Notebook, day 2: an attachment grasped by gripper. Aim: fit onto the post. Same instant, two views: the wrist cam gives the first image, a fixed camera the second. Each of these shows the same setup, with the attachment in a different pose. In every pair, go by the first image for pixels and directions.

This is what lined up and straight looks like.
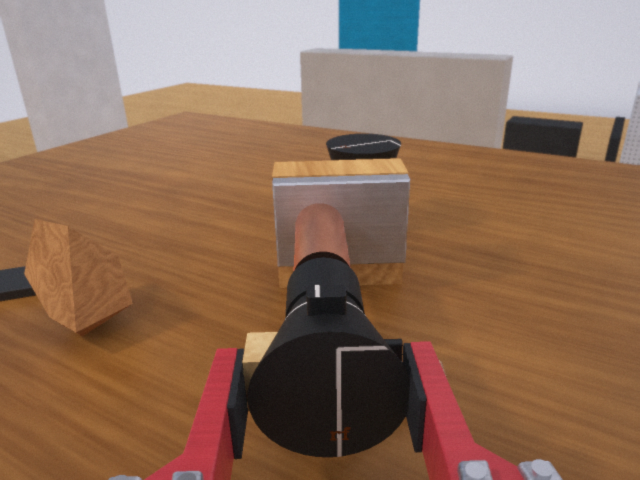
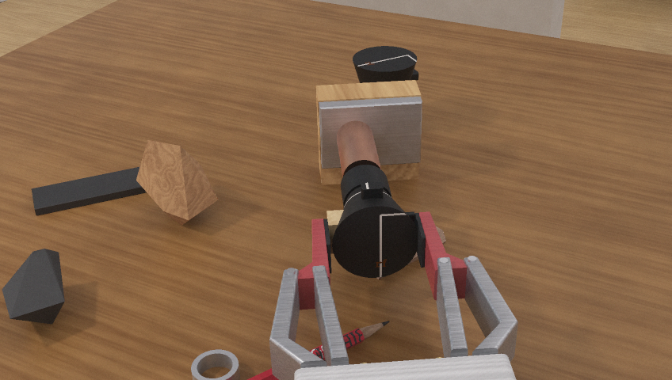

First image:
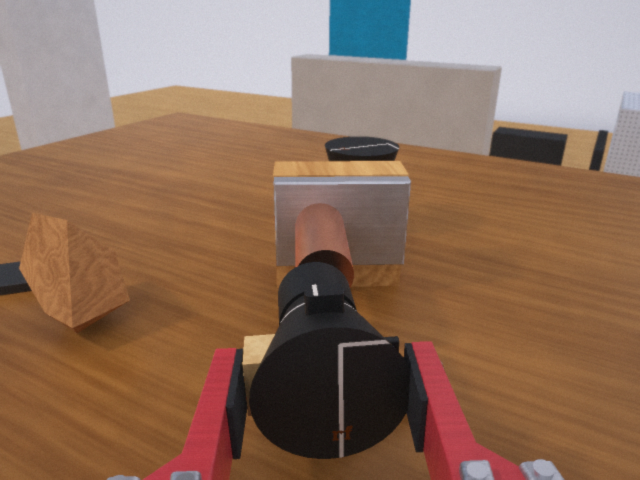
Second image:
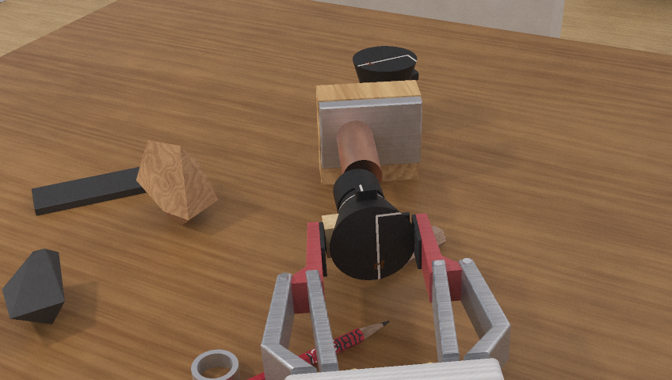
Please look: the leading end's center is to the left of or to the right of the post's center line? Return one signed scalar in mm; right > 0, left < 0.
-5

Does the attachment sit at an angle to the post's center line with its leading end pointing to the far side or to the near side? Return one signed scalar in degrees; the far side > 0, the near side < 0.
2

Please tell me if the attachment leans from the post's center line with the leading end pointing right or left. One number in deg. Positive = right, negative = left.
-3
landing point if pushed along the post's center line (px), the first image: (313, 282)
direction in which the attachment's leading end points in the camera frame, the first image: [-0.10, -0.40, 0.91]

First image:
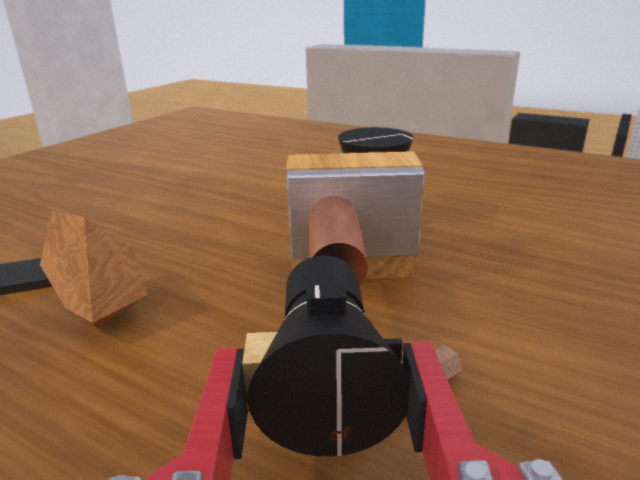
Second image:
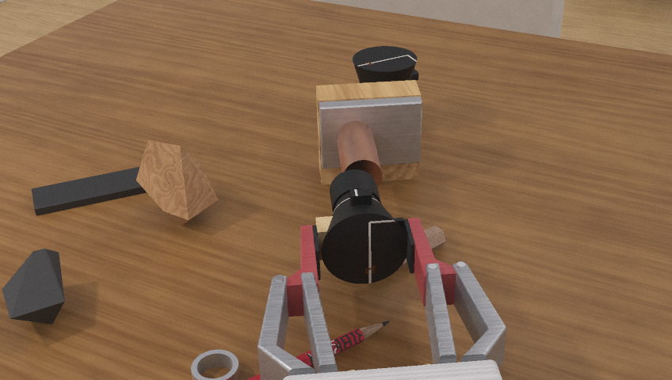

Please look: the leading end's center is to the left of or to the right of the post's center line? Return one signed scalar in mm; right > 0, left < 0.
-7

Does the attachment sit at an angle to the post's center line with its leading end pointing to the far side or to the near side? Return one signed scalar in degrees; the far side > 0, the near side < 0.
-1

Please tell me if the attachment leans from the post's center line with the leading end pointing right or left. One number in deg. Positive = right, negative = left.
-1
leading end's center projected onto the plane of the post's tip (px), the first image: (322, 272)
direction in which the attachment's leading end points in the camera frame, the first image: [-0.03, -0.46, 0.89]

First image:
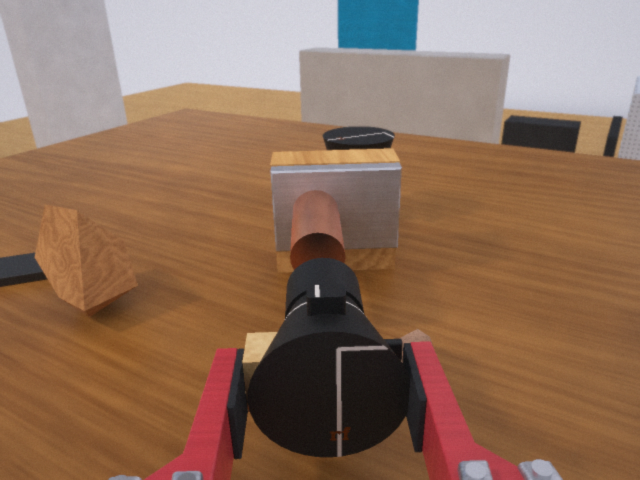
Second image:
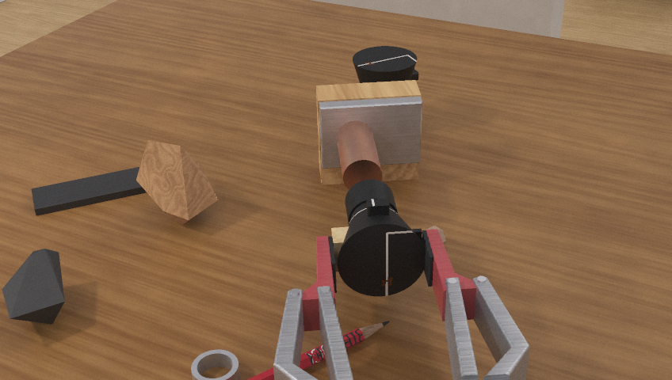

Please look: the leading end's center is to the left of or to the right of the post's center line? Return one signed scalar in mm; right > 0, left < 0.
1

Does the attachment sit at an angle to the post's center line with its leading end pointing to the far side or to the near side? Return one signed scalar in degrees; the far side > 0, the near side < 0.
0

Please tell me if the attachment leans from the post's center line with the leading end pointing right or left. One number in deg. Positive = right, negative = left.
0
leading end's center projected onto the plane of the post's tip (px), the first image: (321, 260)
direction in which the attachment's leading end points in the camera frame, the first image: [-0.03, -0.44, 0.90]

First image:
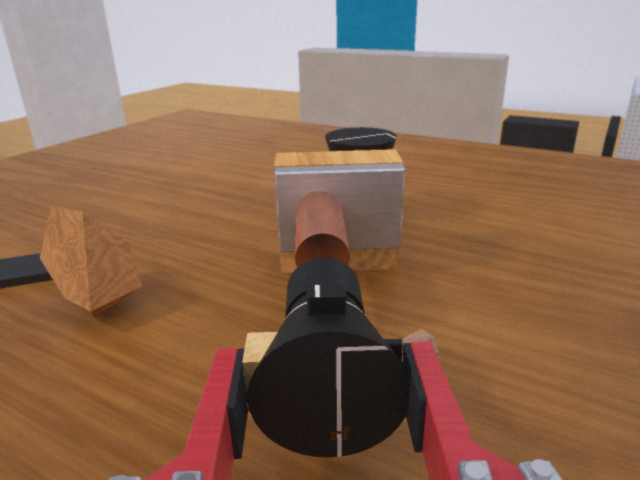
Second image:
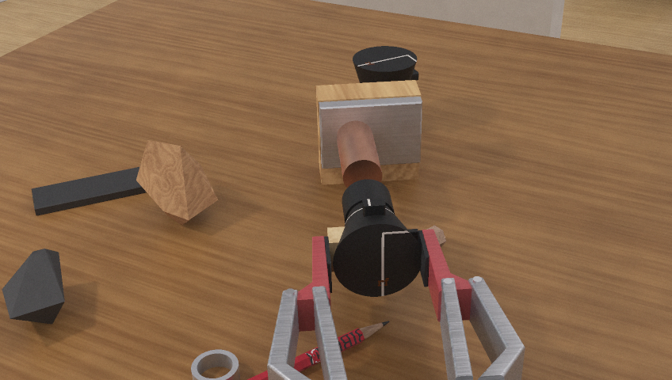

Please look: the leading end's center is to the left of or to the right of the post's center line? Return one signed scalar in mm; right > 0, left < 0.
-1

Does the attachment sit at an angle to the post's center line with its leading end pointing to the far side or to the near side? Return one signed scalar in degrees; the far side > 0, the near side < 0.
0

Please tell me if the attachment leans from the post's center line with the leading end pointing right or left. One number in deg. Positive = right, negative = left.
0
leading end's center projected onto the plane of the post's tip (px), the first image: (321, 258)
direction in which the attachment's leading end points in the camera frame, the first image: [-0.03, -0.44, 0.90]
